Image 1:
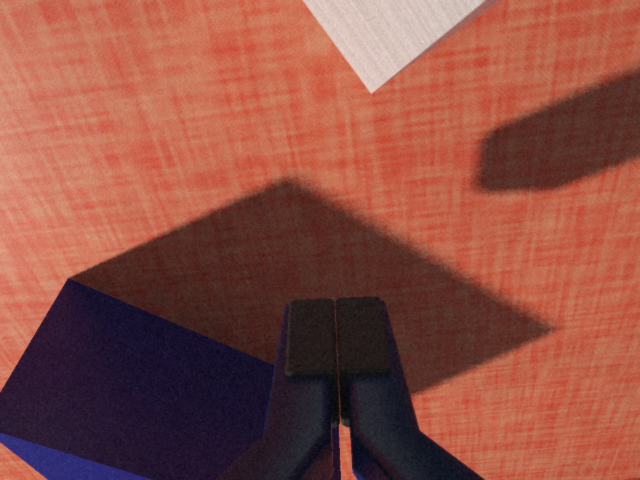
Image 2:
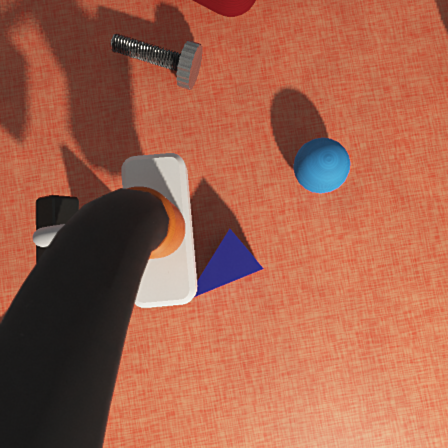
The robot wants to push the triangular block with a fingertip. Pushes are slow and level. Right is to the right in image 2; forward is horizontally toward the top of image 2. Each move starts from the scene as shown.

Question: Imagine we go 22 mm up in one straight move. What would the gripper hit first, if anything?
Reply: Nothing

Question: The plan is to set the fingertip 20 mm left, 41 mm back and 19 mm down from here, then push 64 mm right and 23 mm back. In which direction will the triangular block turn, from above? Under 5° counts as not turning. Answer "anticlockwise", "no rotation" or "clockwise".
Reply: anticlockwise

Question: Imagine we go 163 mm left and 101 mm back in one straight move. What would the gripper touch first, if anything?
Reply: Nothing

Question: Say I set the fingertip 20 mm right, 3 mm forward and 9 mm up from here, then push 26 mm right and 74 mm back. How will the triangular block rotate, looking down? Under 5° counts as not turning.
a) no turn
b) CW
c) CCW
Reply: c

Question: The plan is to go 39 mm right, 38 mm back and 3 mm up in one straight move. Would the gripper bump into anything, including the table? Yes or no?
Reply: Yes

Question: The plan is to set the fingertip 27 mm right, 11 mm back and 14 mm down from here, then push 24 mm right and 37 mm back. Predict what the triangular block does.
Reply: It slides, and turns counterclockwise by about 40° (seen from above).

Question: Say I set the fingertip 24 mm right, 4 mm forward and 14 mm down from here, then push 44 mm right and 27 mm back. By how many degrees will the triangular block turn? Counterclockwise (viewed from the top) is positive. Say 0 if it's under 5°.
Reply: -45

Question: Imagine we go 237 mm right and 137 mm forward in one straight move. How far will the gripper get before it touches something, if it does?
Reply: About 138 mm

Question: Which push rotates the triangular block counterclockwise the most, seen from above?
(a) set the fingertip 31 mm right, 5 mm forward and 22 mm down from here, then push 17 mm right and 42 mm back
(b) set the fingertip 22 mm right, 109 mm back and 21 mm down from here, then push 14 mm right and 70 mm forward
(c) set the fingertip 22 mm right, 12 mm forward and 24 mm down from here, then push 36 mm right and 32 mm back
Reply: (a)
